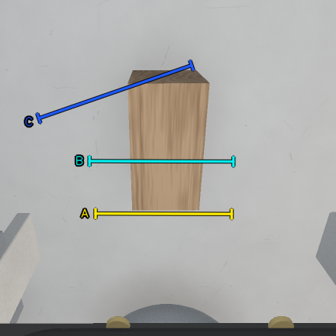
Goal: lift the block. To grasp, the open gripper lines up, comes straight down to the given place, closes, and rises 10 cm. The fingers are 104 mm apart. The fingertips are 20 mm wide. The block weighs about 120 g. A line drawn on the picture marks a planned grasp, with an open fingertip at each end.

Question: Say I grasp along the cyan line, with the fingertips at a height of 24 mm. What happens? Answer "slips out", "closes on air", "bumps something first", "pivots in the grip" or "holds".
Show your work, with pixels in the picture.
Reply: Open fingertips: [89, 161] and [233, 161]
Way in: clear.
The fingers overlap it by 32 mm from their tips.
Width at the pads: 44 mm
Once gripped, the pads press on it head-on.
Weight: about 120 g
Center of mass: [165, 138], 19 mm horizontally from the middle of where it's gripped
The pads can hold that.
Answer: holds
